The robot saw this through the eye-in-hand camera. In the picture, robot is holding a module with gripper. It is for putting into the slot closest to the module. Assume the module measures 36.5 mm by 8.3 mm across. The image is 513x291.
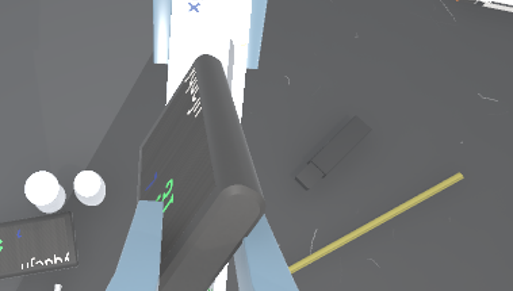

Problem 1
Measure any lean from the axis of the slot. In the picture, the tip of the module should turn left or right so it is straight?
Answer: right
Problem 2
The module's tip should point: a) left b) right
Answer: b
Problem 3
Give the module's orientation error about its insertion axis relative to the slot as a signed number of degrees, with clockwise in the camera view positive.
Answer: 27°
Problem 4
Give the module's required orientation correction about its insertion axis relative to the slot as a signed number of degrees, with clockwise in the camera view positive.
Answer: -27°
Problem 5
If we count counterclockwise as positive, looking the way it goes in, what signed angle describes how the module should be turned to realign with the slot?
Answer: 27°
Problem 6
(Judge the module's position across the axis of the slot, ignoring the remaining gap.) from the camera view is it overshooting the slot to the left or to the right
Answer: to the left
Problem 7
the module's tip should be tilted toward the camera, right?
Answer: no
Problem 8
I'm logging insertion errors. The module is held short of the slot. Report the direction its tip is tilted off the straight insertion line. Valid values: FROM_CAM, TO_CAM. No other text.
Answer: TO_CAM
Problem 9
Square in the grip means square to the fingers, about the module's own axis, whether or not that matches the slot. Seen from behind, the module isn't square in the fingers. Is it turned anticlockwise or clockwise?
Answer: clockwise
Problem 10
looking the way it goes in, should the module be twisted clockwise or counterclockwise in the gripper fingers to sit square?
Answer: counterclockwise
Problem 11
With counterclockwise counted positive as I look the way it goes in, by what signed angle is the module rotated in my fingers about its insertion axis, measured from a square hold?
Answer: -28°
